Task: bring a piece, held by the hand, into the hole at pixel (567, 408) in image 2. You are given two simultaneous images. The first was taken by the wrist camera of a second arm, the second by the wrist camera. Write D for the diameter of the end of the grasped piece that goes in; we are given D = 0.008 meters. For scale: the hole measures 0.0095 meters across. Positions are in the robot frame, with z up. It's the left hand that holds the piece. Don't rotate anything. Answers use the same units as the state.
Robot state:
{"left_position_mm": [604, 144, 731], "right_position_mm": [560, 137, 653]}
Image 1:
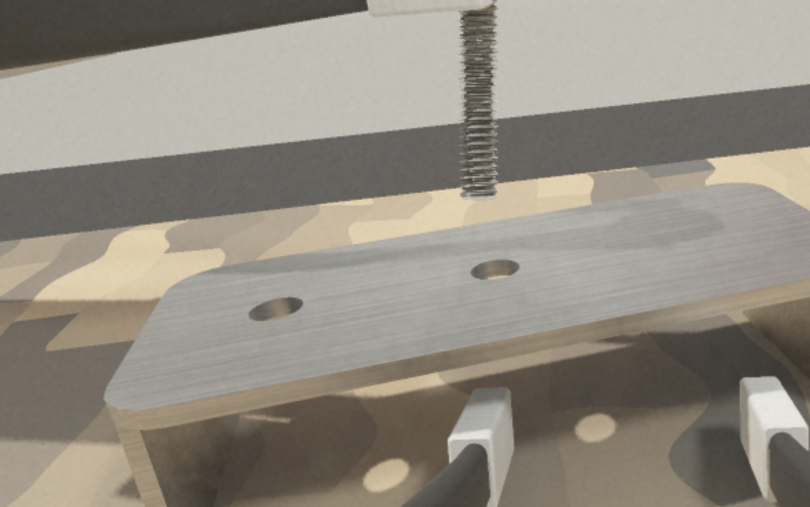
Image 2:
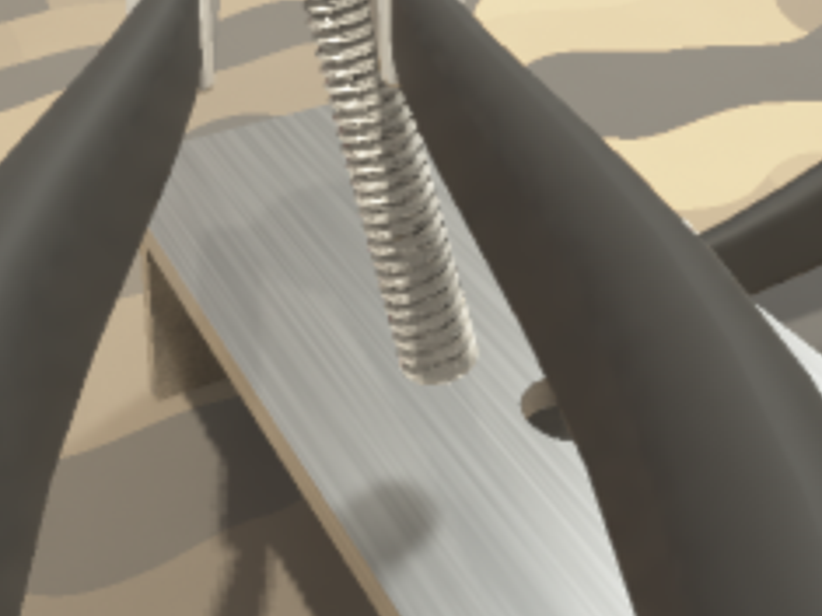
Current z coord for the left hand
731 mm

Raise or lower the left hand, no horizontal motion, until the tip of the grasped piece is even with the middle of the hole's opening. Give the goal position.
[604, 144, 721]
